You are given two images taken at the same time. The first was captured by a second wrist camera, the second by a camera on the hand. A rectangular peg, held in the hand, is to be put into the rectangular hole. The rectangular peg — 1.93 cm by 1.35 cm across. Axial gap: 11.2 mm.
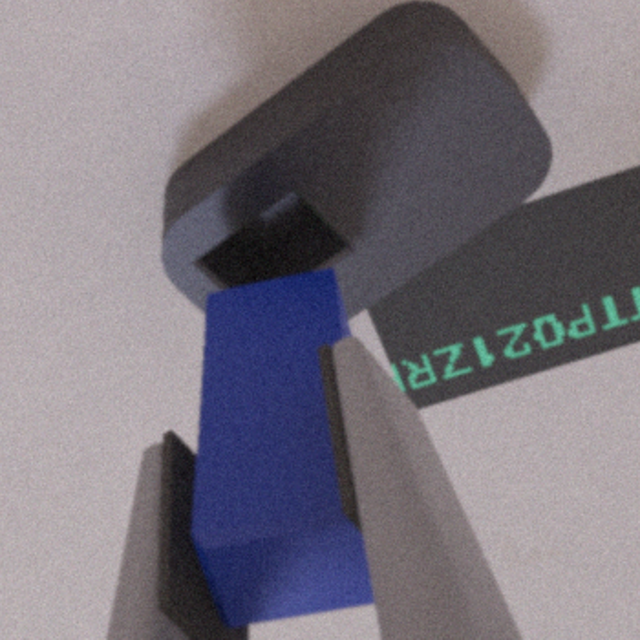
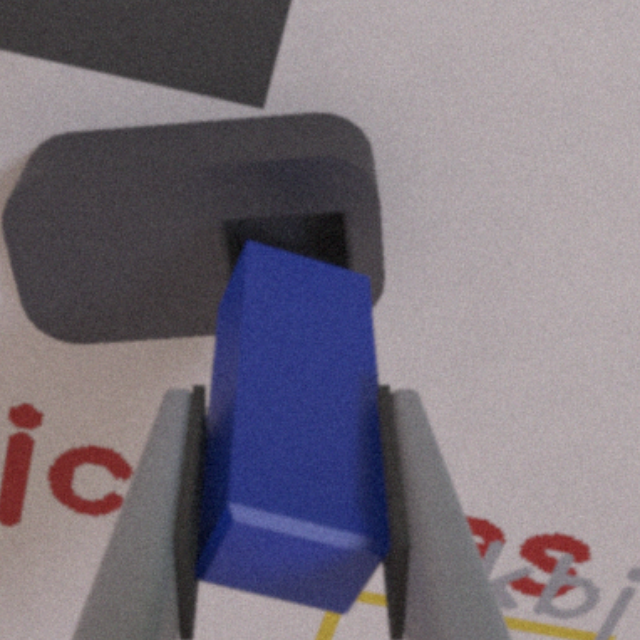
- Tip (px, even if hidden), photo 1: (280, 314)
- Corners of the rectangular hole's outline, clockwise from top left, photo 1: (198, 262), (293, 193), (348, 249), (254, 315)
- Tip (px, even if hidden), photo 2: (293, 286)
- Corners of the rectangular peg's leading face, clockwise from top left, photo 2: (252, 243), (359, 274), (331, 327), (228, 298)
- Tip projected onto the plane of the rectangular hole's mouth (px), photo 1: (275, 267)
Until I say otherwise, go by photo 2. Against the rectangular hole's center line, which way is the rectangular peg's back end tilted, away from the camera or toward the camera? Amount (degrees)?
Away, 5 degrees
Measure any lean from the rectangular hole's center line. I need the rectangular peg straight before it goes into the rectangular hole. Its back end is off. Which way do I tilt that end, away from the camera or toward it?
Toward the camera.
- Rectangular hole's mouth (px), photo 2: (287, 255)
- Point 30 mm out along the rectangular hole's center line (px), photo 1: (289, 394)
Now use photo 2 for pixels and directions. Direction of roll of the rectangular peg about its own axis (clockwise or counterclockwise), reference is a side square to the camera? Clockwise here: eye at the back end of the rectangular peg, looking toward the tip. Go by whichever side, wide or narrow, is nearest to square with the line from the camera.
Clockwise
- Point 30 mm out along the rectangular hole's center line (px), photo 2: (284, 381)
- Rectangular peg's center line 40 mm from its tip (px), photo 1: (290, 525)
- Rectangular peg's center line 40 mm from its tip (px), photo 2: (291, 514)
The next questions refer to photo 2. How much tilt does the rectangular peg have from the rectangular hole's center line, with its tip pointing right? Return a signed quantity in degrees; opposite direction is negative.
0
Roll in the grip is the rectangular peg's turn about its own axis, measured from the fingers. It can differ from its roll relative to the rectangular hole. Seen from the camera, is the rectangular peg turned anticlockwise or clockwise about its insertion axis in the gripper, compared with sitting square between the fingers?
Clockwise
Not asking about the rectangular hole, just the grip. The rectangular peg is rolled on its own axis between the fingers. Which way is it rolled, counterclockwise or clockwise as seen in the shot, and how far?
Clockwise, 20°
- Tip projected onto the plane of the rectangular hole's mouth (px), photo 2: (293, 245)
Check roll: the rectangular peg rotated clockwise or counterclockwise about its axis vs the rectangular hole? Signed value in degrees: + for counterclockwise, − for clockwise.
-26
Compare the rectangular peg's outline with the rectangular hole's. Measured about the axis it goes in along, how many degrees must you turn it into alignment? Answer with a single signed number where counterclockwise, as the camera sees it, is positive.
+26 degrees
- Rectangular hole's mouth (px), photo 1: (273, 256)
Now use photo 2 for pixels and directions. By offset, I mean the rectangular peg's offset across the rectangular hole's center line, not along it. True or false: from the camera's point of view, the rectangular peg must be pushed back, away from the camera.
True
